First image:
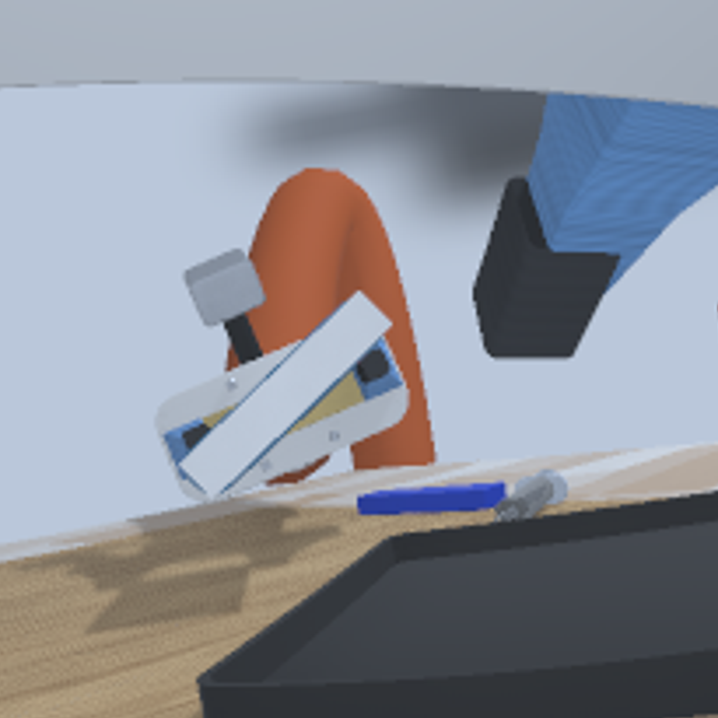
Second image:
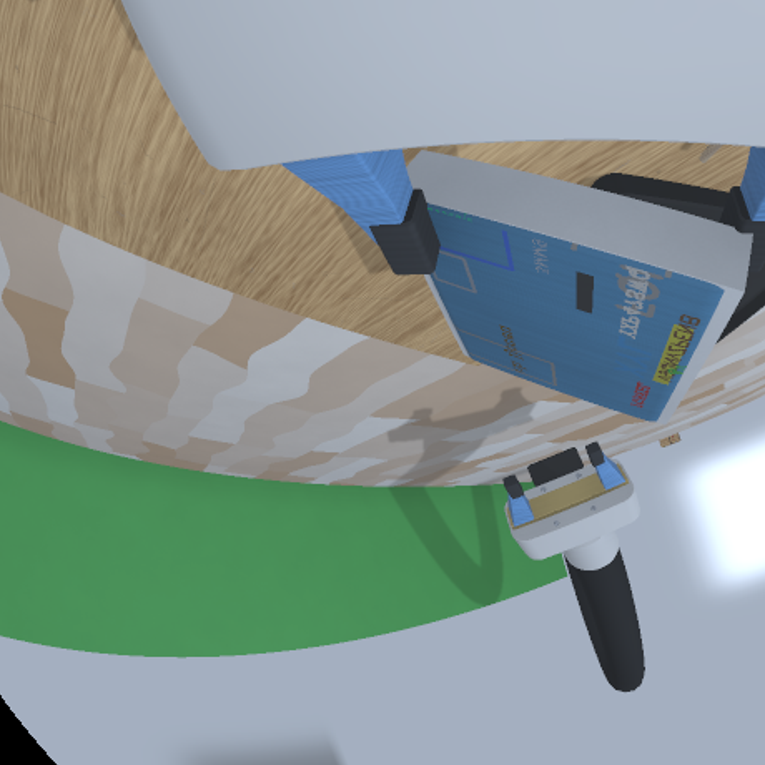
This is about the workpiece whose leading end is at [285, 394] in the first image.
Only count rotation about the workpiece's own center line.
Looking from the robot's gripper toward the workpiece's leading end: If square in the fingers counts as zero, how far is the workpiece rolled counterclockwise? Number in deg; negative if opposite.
-21
